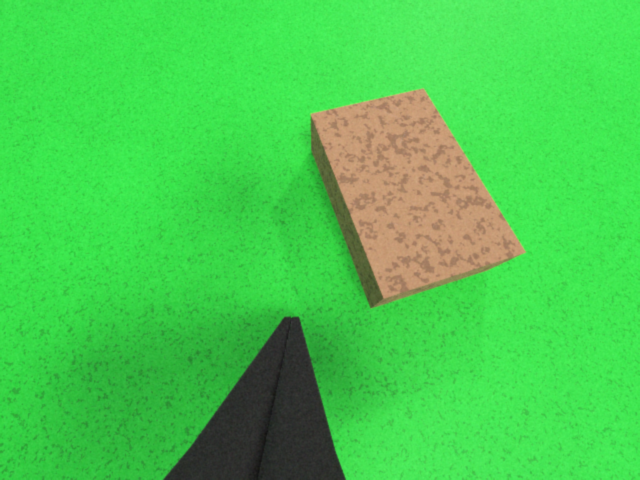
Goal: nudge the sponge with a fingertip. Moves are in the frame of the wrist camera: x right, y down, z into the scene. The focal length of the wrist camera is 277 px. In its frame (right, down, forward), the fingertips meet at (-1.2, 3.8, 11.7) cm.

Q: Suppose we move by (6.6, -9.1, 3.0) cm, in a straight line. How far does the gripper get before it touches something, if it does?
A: About 4.0 cm
